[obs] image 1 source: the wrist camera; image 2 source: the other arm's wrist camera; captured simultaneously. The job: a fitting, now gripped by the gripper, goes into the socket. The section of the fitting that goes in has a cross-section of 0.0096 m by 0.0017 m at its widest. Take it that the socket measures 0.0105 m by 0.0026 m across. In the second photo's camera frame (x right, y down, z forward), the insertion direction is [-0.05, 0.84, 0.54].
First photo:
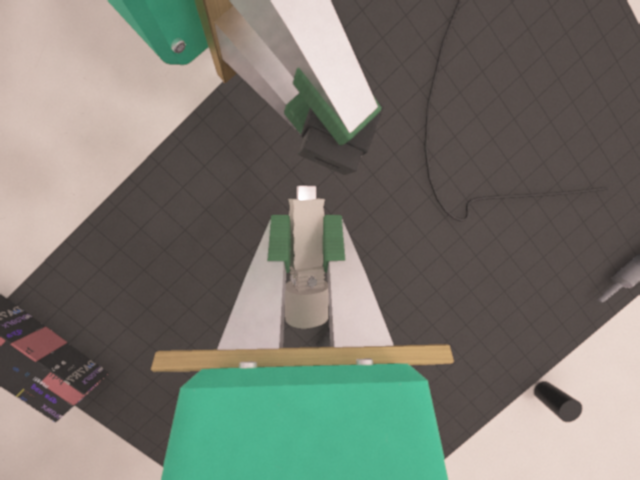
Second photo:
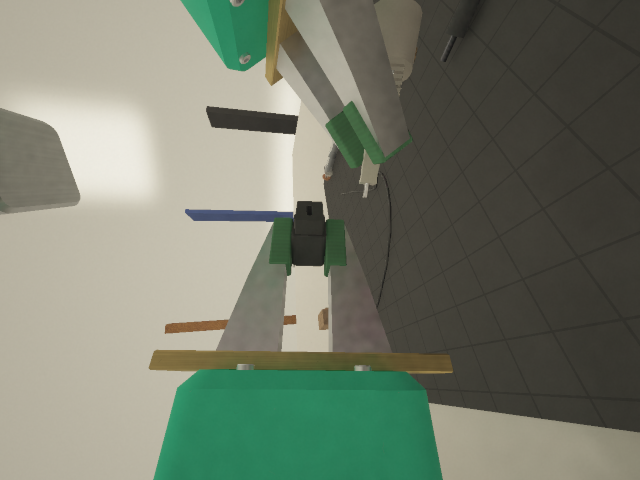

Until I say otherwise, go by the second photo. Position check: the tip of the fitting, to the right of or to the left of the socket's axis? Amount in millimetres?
right, 24.4 mm
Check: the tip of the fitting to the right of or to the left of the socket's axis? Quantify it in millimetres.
right, 24.4 mm
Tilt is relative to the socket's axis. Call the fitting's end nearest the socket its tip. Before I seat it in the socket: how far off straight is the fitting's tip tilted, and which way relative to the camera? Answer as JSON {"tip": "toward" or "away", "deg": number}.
{"tip": "toward", "deg": 21.1}
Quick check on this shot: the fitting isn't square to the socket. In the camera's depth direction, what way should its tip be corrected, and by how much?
Away from the camera, 21.1°
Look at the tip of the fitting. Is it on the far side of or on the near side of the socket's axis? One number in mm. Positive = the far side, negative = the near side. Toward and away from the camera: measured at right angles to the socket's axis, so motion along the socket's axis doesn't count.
3.0
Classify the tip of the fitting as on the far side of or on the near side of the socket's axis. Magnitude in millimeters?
far side, 3.0 mm
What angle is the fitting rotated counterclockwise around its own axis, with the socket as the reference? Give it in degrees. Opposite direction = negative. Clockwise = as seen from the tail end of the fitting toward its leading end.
-10.2
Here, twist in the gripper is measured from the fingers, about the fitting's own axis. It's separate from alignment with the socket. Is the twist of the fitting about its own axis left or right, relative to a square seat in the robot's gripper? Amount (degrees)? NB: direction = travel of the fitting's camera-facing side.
left, 21.1°
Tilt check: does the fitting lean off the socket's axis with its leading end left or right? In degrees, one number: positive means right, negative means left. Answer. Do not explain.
-2.1
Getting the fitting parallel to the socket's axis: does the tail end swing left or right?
left
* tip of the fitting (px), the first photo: (306, 186)
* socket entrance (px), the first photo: (326, 162)
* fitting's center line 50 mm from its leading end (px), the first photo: (306, 284)
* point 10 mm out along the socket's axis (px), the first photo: (317, 188)
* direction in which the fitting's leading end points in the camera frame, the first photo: [0.01, -0.97, -0.23]
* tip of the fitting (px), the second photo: (364, 197)
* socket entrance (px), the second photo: (309, 209)
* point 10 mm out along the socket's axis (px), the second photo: (310, 189)
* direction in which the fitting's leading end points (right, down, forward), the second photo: [-0.12, 0.97, 0.20]
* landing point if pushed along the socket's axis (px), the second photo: (362, 211)
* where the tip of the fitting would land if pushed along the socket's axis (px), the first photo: (311, 171)
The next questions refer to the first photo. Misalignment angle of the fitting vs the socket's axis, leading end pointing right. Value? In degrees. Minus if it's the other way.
-19.3
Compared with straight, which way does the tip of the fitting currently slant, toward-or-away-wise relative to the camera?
Toward the camera
